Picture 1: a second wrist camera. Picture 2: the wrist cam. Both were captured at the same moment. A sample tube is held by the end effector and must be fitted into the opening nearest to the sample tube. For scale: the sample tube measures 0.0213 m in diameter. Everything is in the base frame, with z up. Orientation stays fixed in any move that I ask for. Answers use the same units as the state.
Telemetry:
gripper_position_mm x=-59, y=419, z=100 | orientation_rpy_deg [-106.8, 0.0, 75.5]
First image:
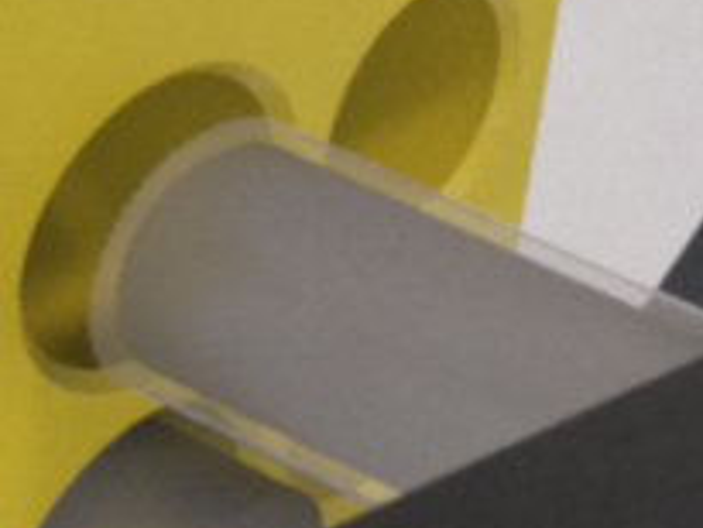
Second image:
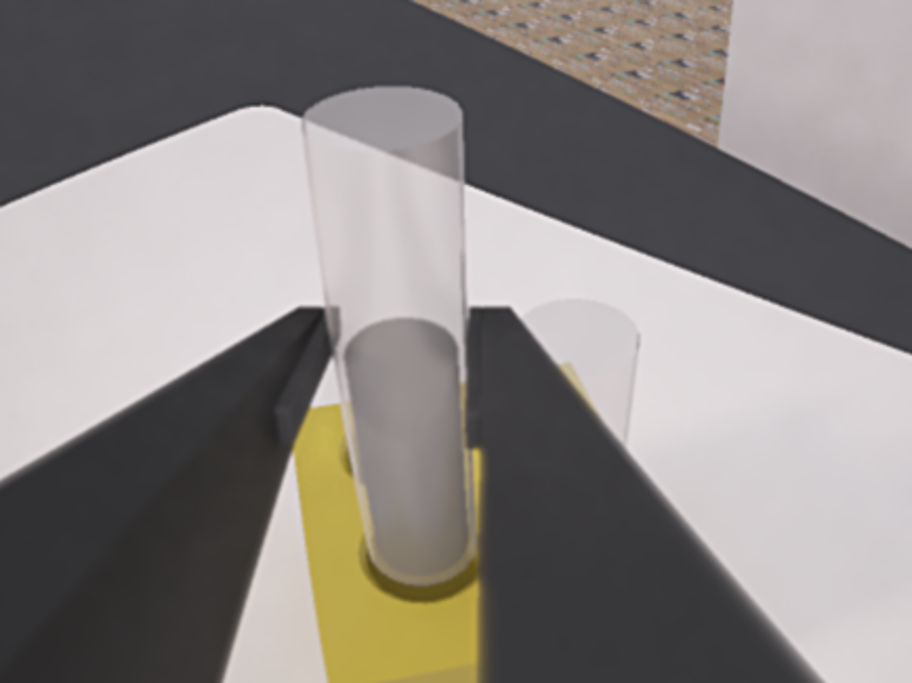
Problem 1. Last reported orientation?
[-106.8, 0.0, 75.5]

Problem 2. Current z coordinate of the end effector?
100 mm

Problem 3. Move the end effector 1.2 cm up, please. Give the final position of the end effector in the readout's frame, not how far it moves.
x=-59, y=419, z=112
